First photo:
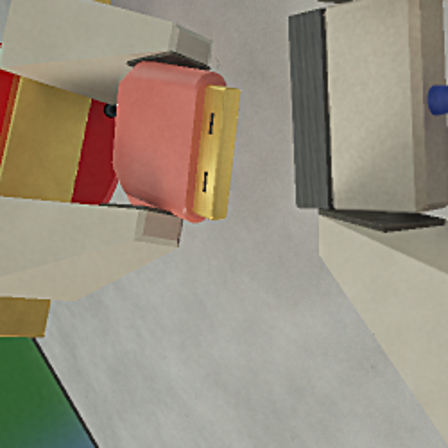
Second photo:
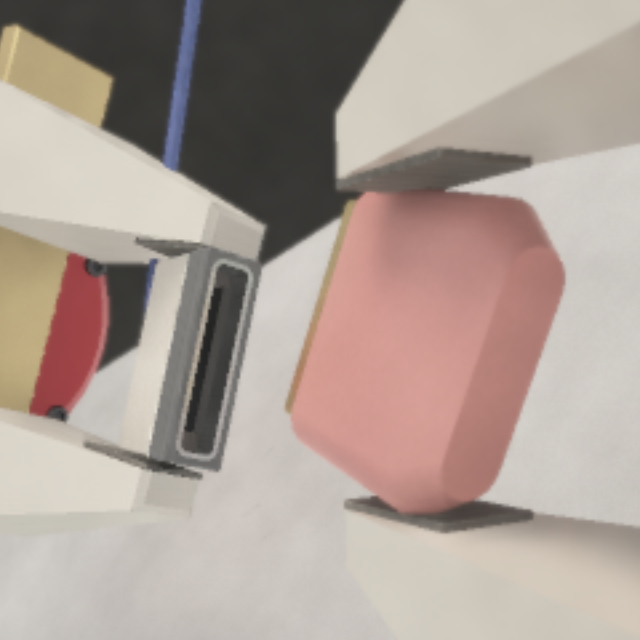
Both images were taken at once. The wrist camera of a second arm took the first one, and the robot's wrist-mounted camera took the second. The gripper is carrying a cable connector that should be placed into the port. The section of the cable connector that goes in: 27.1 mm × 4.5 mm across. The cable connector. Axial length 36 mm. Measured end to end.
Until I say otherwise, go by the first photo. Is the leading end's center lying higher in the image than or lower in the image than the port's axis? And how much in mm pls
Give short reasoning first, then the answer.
Leading end at (226, 155), port at (308, 112)
Gap along the axis ≈ 25.3 mm
Pushed straight in, it lands at (323, 151)
Its miss has a component of 39.8 px toward the bottom of the picture
Scale that way ≈ 5.83 px/mm
Offset = 39.8 / 5.83 = 6.8 mm
So: Lower, 6.8 mm
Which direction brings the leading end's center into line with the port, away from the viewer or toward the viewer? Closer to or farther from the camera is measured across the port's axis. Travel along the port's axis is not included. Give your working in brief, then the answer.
The first photo: leading end at (226, 155), port at (308, 112)
The second photo: leading end at (329, 311), port at (214, 360)
Let g be the gap along the axis, d the offset away from the first photo's camera, and s the offset downward in the first photo
s ≈ 6.8 mm
In the first photo it looks 17.2 mm out along the axis: 0.76 g - 0.65 d + 0.03 s = 17.2
In the second photo it looks 14.3 mm out along the axis: 0.38 g + 0.89 d + 0.27 s = 14.3
Solving: g = 25.2 mm, d = 3.3 mm
So: Toward
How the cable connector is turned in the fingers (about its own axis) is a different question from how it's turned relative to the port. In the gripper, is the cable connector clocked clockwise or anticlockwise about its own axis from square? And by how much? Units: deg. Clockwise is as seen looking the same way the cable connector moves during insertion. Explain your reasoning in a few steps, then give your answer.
Across its leading end, its midline runs from (218, 220) to (233, 88)
Square in the fingers, that would run from (205, 219) to (246, 91)
So it's rolled about 15° clockwise
So: Clockwise, 15°
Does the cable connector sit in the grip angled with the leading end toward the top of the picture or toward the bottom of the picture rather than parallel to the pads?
Down
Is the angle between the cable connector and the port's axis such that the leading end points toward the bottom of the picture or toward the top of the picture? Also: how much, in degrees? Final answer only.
Down, 13°
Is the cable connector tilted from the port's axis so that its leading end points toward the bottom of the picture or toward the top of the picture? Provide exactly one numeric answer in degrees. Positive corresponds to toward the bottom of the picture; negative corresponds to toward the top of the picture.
13
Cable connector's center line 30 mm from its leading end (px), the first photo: (141, 130)
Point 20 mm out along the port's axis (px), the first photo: (229, 120)
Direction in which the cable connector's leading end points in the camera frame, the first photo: [0.72, 0.21, -0.67]
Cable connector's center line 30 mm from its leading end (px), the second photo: (465, 363)
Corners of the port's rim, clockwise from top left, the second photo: (218, 262), (249, 272), (211, 456), (179, 450)
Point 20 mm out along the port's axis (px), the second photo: (274, 358)
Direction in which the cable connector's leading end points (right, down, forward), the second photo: [-0.43, -0.30, 0.85]
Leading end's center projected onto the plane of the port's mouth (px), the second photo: (246, 321)
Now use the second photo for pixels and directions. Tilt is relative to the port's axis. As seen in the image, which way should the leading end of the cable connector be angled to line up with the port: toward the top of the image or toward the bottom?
bottom
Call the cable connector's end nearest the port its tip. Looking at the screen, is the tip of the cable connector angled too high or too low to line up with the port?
Too high
